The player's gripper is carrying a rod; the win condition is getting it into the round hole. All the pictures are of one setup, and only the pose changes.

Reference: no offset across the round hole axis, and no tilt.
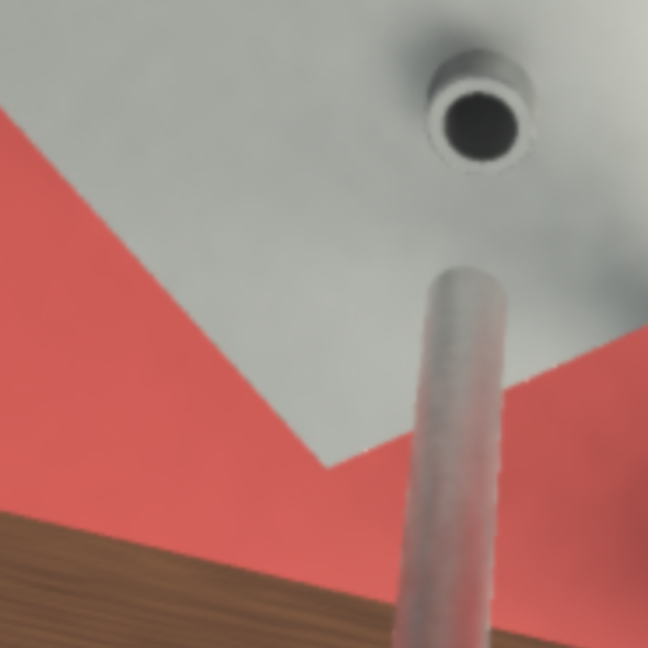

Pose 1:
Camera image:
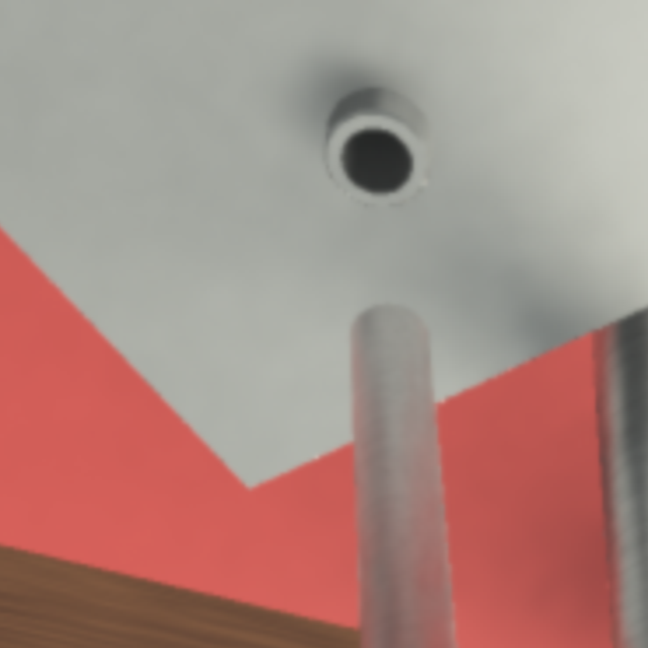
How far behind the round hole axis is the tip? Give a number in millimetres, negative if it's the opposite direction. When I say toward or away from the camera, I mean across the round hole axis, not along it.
-3.0
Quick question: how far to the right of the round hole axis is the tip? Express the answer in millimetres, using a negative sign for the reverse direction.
3.5
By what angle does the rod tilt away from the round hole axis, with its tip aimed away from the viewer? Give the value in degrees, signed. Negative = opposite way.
4
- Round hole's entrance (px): (377, 161)

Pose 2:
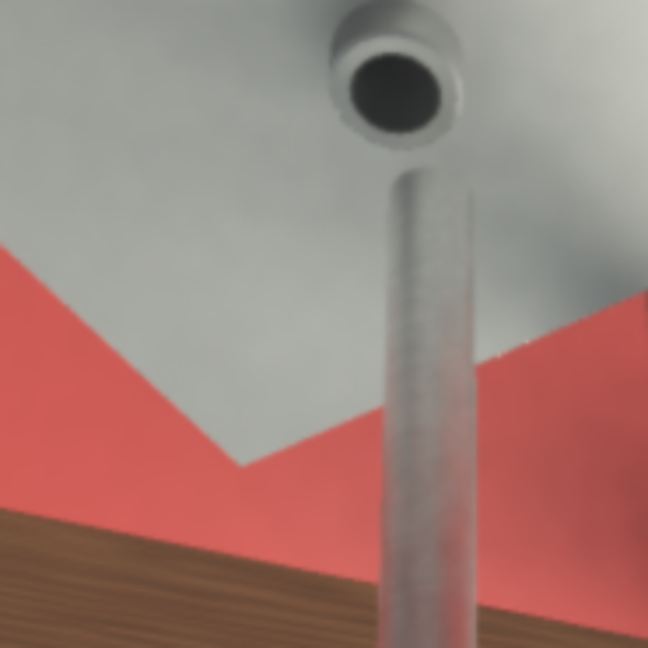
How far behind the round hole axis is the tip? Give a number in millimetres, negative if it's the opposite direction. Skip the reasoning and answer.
6.1
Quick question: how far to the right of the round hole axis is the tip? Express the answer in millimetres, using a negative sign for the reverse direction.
3.6
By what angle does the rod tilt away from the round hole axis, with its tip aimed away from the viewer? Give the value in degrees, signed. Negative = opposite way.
-5
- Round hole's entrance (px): (395, 94)

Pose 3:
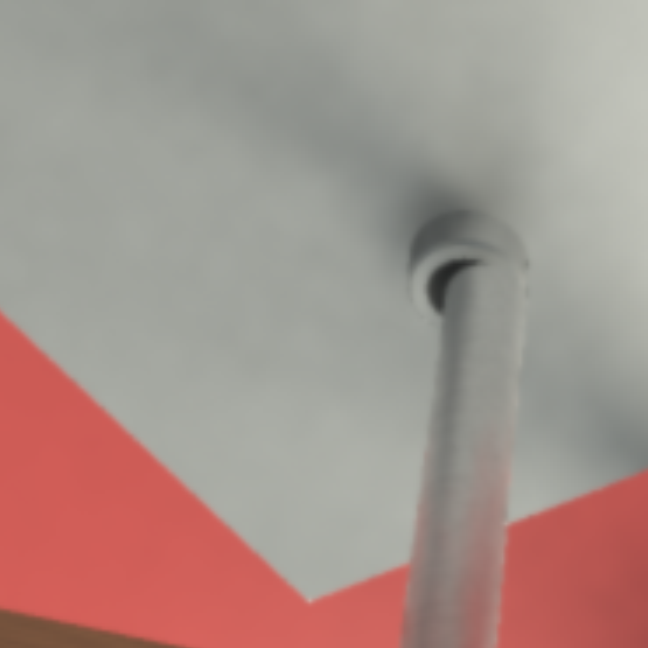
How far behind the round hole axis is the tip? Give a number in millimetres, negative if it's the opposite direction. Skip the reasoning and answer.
-2.9
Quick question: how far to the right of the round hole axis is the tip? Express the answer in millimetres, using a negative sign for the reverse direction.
1.8
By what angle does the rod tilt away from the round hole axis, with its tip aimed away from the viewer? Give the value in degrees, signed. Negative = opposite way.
2
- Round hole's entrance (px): (466, 292)
